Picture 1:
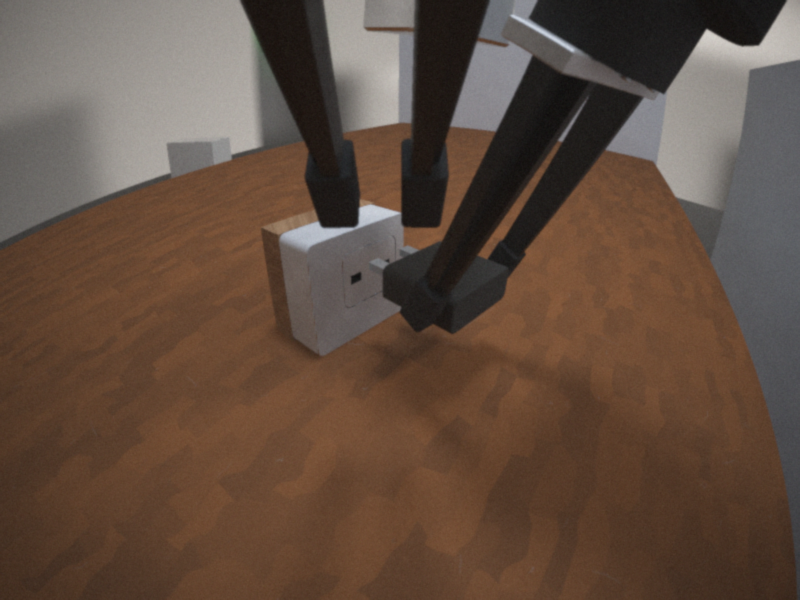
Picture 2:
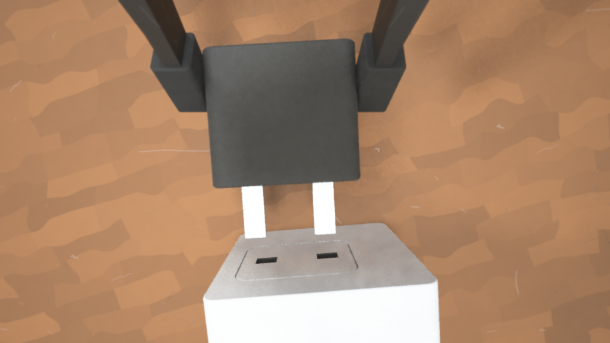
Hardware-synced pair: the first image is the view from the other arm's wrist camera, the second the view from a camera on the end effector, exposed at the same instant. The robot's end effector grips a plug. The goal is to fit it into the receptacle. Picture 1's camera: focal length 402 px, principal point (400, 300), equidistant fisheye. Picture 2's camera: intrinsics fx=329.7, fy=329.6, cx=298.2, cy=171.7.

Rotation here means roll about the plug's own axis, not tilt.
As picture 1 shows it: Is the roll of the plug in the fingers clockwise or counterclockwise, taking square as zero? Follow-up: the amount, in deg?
0.1° counterclockwise

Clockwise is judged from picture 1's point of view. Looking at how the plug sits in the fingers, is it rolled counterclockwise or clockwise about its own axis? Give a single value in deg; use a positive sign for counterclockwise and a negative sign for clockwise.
0.1
